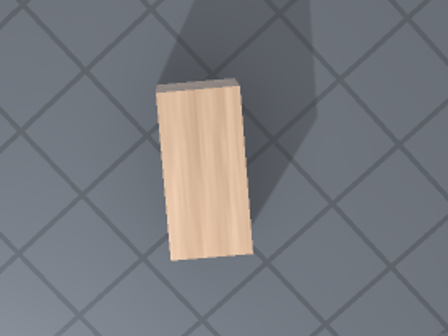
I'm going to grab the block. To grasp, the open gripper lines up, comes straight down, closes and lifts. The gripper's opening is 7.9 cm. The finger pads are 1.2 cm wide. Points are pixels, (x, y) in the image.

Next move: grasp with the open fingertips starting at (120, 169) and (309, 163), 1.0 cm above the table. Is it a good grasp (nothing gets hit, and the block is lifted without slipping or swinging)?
Yes
